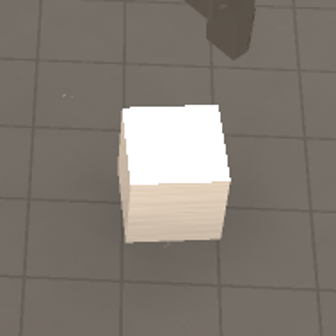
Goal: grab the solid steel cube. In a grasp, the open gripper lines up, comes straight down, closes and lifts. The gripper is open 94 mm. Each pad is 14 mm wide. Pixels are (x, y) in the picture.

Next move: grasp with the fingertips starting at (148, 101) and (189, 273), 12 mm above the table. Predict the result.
It's held firmly, and lifts cleanly.
